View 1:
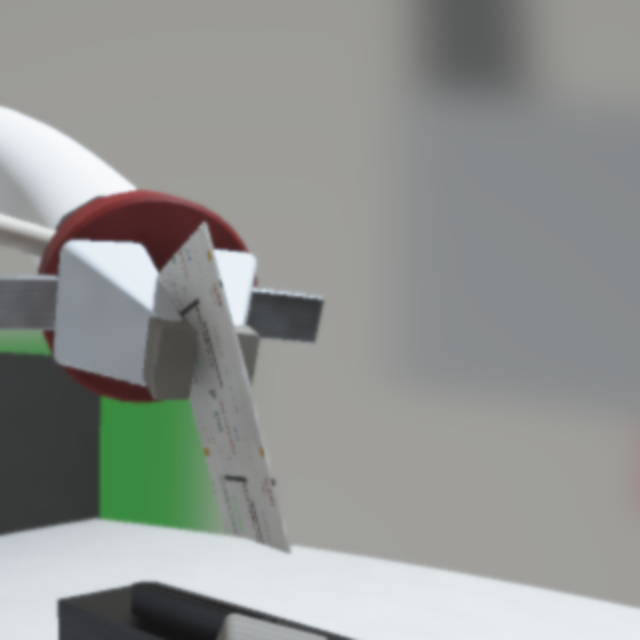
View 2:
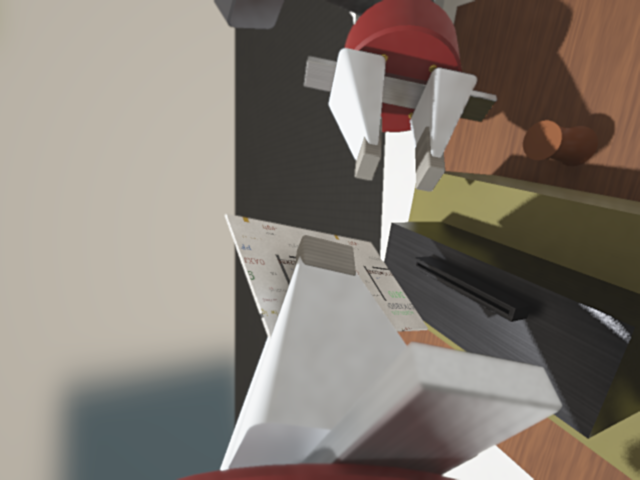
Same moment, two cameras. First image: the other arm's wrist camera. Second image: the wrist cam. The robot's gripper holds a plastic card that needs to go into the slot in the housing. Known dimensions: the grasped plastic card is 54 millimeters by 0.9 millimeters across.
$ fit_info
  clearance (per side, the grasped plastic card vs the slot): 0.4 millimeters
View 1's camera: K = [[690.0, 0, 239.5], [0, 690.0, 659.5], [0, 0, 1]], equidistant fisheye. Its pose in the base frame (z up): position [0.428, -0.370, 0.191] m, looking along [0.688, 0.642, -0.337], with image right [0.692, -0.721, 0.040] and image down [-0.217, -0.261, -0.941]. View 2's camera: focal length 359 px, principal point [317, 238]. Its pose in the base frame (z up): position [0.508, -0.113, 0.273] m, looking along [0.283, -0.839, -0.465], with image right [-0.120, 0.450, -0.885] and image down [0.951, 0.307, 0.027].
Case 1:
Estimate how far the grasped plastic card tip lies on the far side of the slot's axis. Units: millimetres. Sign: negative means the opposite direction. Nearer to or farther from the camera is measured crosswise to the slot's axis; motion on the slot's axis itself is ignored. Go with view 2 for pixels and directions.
18

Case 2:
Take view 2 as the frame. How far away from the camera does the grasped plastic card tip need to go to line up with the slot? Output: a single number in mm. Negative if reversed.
-18

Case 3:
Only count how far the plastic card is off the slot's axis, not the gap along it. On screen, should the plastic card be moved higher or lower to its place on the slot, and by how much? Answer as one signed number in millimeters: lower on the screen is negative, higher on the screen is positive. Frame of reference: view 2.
-5 mm

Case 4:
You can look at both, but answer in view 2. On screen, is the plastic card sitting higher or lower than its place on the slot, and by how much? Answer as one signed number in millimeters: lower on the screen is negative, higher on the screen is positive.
+5 mm

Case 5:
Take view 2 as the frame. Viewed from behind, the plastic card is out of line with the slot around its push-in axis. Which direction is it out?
Clockwise

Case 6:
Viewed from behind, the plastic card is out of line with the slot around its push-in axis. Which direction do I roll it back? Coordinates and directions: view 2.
Counterclockwise

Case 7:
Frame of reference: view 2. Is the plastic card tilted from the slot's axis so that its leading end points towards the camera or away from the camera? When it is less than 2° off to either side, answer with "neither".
Away

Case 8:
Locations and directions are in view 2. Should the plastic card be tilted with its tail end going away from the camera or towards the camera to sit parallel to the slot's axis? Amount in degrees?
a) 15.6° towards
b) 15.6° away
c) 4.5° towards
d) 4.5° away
b

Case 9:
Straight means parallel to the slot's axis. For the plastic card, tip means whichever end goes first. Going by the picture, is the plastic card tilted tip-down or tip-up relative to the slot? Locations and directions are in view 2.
tip-down

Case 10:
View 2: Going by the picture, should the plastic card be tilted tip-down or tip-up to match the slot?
tip-up
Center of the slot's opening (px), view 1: [197, 598]
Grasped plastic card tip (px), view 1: [254, 541]
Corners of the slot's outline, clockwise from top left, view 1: [141, 583], [145, 582], [263, 617], [259, 618]
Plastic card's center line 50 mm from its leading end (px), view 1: [210, 372]
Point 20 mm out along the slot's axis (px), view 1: [199, 534]
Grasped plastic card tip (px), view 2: [396, 282]
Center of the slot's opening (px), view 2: [456, 285]
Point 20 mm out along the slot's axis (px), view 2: [424, 289]
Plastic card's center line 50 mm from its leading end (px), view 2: [322, 275]
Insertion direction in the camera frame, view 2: [0.88, -0.03, 0.47]
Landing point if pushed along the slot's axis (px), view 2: [426, 279]
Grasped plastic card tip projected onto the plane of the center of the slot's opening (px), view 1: [251, 608]
